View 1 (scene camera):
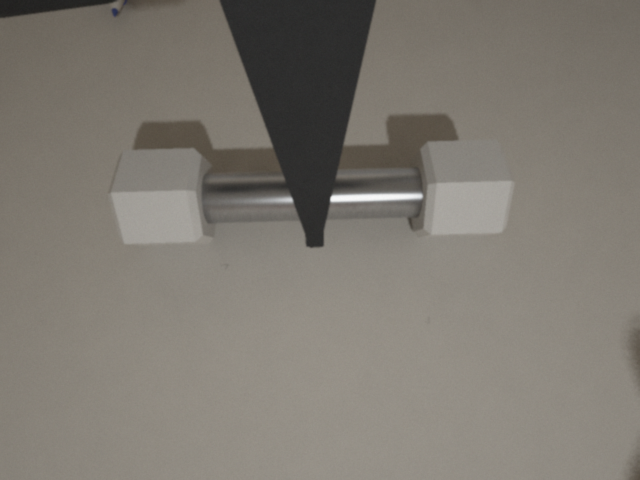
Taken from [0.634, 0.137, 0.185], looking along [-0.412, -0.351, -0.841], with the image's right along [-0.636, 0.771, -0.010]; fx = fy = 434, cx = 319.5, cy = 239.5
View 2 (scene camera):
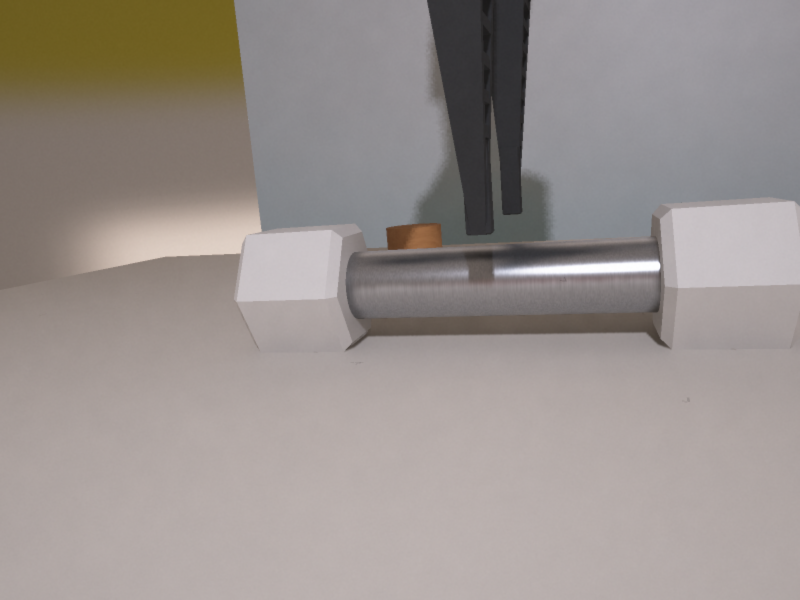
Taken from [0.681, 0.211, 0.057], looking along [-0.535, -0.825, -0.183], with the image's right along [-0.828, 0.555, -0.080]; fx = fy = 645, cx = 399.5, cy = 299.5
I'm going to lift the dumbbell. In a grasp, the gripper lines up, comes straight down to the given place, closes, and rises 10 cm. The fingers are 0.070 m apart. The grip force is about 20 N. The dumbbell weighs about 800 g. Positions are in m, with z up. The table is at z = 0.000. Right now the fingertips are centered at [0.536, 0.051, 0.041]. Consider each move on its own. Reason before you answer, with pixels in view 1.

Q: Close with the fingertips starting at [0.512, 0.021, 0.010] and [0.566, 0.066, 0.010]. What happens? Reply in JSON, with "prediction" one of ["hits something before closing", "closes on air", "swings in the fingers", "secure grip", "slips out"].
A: Open fingertips: [301, 155] and [299, 267]
Their height above the table: 0.010 m
Way in: clear.
The fingers overlap it by 0.024 m from their tips.
Width at the pads: 0.024 m
Once gripped, the pads press on it head-on.
Weight: about 800 g
Center of mass: [312, 195], 0.006 m horizontally from the middle of where it's gripped
The pads can hold that.
Answer: {"prediction": "secure grip"}

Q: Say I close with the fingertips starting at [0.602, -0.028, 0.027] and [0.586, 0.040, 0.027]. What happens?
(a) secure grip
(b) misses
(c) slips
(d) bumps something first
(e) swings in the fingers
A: Open fingertips: [94, 191] and [220, 246]
Their height above the table: 0.027 m
Way in: clear.
The fingers overlap it by 0.015 m from their tips.
They meet a corner or a slope.
That's too steep for friction to hold.
Answer: c

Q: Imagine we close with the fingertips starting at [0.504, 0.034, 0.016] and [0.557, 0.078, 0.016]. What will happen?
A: Open fingertips: [329, 149] and [332, 264]
Their height above the table: 0.016 m
Way in: clear.
The fingers overlap it by 0.018 m from their tips.
Width at the pads: 0.023 m
Once gripped, the pads press on it head-on.
Weight: about 800 g
Center of mass: [312, 195], 0.009 m horizontally from the middle of where it's gripped
The pads can hold that.
Answer: It's held firmly, and lifts cleanly.

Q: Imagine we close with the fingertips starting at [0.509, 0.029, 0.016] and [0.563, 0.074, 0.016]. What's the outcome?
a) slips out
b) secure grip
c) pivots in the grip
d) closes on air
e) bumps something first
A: Open fingertips: [316, 151] and [316, 266]
Their height above the table: 0.016 m
Way in: clear.
The fingers overlap it by 0.018 m from their tips.
Width at the pads: 0.023 m
Once gripped, the pads press on it head-on.
Weight: about 800 g
Center of mass: [312, 195], 0.002 m horizontally from the middle of where it's gripped
The pads can hold that.
Answer: b

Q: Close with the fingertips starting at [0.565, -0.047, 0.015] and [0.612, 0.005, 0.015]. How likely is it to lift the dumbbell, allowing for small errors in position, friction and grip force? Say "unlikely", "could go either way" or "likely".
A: Open fingertips: [143, 147] and [131, 257]
Their height above the table: 0.015 m
Way in: clear.
The fingers overlap it by 0.028 m from their tips.
They meet a corner or a slope.
That's too steep for friction to hold.
Answer: unlikely

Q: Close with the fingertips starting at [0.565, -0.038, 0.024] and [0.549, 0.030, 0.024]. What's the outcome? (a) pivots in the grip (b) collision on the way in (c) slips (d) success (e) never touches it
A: Open fingertips: [146, 141] and [263, 186]
Their height above the table: 0.024 m
Way in: a finger hits the dumbbell at [261, 181].
Answer: b

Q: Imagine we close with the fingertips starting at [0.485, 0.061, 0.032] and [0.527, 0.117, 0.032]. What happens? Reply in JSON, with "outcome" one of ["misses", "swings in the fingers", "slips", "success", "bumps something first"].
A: Open fingertips: [397, 130] and [451, 246]
Their height above the table: 0.032 m
Way in: clear.
The fingers overlap it by 0.010 m from their tips.
They meet a corner or a slope.
That's too steep for friction to hold.
Answer: {"outcome": "slips"}
